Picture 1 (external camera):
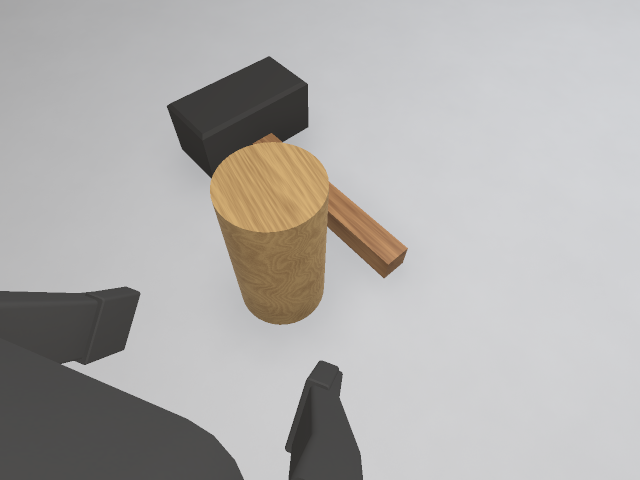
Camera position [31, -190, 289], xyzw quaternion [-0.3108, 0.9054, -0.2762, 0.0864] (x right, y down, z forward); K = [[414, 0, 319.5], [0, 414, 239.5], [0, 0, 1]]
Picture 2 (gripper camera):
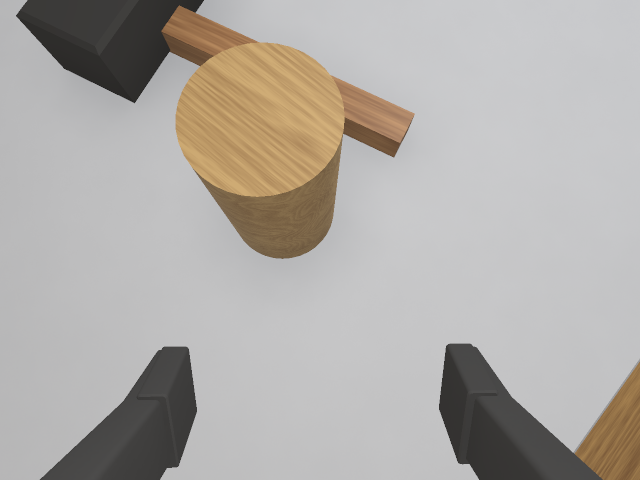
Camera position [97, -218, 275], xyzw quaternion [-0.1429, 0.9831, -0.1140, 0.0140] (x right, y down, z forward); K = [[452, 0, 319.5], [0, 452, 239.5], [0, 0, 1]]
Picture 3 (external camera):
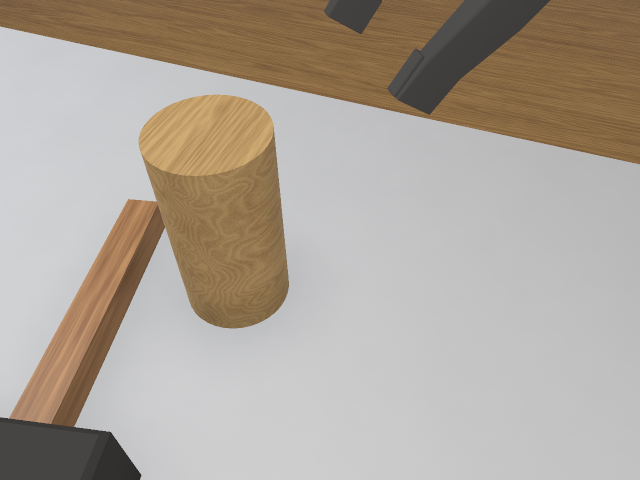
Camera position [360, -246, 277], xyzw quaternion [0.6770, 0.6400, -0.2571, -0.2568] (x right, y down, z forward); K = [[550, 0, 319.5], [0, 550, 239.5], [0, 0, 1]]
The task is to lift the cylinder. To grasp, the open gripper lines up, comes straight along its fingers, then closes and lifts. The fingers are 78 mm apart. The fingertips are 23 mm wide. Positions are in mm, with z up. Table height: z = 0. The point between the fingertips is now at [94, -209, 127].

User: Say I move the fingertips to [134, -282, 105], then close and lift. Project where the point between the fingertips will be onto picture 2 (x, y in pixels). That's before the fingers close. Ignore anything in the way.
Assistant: [274, 163]

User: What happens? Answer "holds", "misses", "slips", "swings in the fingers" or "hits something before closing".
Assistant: holds
